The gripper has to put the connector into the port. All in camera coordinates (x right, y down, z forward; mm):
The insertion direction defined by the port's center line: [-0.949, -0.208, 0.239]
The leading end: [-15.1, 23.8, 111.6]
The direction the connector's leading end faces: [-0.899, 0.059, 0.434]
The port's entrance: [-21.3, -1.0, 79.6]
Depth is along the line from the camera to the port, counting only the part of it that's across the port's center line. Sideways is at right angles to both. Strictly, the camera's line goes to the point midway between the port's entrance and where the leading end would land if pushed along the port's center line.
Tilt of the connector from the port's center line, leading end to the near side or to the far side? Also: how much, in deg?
15° to the far side
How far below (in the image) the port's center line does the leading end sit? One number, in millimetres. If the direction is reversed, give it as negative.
17
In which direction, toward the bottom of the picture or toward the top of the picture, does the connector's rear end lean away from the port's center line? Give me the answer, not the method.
up
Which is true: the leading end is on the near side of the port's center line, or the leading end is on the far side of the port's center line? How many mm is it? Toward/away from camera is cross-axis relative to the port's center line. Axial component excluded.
37 mm to the far side
